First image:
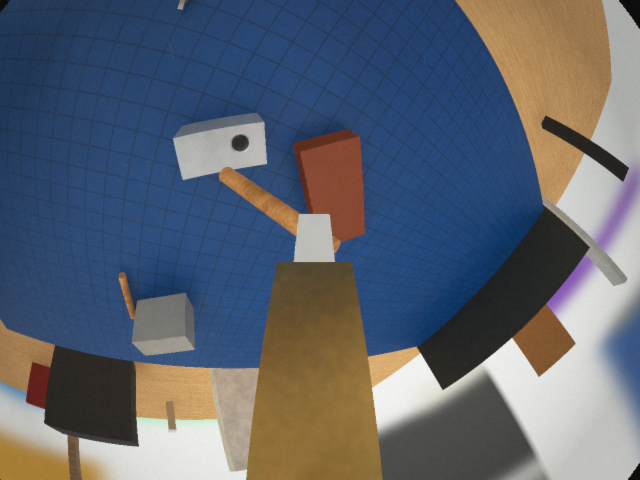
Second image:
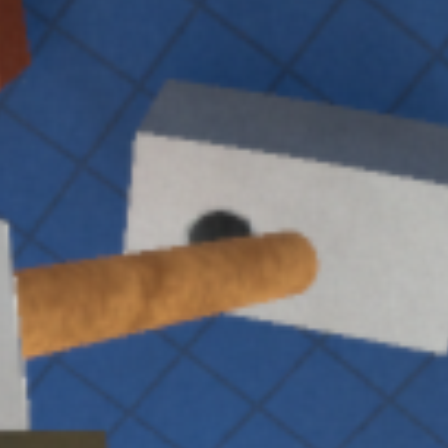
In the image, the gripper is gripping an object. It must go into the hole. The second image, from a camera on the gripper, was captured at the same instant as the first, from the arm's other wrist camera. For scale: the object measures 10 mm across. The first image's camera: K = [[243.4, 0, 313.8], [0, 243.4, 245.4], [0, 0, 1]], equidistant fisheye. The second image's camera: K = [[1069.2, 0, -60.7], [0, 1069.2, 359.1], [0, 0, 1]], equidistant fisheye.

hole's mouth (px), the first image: (240, 143)
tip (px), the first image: (225, 174)
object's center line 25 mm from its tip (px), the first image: (250, 191)
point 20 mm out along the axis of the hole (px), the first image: (242, 152)
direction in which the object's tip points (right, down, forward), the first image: [-0.76, -0.55, 0.35]
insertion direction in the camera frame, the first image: [-0.33, -0.63, 0.70]
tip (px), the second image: (289, 263)
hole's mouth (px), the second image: (220, 244)
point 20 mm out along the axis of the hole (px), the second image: (208, 290)
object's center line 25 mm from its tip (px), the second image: (196, 280)
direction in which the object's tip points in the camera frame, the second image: [0.76, -0.16, 0.63]
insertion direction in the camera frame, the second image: [0.33, -0.47, 0.82]
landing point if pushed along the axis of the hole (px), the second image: (295, 204)
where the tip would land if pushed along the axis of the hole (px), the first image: (225, 159)
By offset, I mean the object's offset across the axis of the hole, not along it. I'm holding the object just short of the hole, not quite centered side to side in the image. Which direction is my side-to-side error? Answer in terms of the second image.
Rightward.
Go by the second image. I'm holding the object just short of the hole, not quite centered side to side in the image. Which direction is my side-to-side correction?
Leftward.
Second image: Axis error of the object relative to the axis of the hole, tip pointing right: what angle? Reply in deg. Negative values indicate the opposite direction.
+31
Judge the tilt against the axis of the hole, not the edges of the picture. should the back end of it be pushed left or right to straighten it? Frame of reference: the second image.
right
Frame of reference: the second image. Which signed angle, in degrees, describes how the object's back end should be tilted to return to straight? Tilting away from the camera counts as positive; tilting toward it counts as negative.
+10°
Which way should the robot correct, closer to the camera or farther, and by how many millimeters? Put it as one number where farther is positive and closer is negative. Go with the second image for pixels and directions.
+10.2 mm
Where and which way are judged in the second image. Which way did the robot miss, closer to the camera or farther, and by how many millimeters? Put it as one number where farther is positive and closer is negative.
-10.2 mm
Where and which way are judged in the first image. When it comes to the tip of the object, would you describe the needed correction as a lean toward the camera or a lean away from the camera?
Away
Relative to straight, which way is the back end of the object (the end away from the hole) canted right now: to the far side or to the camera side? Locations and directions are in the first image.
Far side
